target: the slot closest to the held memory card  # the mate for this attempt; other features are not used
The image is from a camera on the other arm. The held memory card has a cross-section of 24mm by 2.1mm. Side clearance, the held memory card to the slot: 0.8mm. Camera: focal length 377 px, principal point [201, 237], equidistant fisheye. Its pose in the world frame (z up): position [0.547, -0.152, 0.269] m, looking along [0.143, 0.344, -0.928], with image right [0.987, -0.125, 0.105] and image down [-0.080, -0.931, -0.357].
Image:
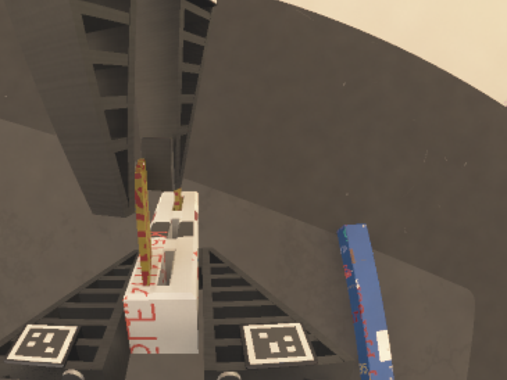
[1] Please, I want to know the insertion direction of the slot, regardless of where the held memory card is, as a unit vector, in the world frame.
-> [0.00, -0.75, -0.66]

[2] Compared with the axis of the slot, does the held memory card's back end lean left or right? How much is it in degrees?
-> 0°

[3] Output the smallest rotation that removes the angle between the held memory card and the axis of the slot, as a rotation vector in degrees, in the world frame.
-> [0, 0, 0]

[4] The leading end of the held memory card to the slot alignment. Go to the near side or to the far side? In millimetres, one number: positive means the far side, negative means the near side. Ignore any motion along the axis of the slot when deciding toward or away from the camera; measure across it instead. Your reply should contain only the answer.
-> 2.1

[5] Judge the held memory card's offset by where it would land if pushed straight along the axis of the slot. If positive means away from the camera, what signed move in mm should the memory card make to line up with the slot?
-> +2.1 mm

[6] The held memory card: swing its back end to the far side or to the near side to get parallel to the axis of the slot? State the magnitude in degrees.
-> 0°

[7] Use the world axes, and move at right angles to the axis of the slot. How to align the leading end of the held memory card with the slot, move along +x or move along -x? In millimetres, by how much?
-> +x, 5.9 mm

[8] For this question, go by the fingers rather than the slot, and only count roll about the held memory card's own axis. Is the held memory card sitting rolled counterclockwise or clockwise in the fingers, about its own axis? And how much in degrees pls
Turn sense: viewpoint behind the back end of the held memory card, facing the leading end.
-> counterclockwise, 27°

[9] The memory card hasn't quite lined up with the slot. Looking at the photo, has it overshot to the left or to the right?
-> It has overshot to the left.

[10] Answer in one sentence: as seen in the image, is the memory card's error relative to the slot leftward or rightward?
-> Its error is leftward.

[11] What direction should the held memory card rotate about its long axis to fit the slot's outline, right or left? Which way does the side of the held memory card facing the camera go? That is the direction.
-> left

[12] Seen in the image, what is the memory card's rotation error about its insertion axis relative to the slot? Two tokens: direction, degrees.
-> anticlockwise 5

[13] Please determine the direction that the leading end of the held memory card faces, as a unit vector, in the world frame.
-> [0.00, -0.75, -0.66]

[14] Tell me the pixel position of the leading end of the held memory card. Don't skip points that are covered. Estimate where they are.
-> [147, 268]

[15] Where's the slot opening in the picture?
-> [166, 265]

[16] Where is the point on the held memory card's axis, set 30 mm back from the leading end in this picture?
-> [140, 171]

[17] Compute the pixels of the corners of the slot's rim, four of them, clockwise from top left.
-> [164, 249], [174, 249], [169, 284], [156, 284]

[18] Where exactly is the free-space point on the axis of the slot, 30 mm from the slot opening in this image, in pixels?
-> [160, 170]

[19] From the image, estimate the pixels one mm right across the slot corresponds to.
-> 3.2

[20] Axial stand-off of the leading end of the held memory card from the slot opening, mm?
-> 0.4 mm

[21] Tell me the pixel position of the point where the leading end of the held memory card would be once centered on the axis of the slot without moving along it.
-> [166, 264]

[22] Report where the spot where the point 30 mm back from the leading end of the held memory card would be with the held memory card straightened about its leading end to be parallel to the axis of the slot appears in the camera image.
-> [140, 171]

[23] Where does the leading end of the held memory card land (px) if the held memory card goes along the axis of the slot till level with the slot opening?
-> [147, 269]

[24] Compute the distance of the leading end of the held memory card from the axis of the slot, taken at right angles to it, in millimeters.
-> 6.2 mm
